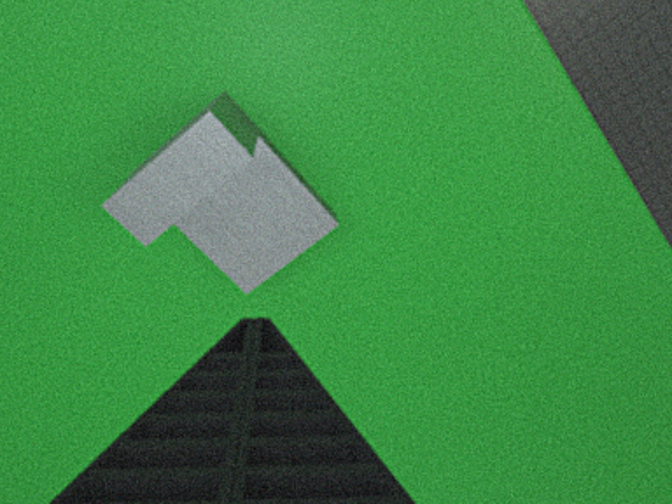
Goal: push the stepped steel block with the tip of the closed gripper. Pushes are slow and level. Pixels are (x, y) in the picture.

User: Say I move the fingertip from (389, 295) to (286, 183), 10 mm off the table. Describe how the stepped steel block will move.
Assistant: It slides, and turns counterclockwise by about 20° (seen from above).
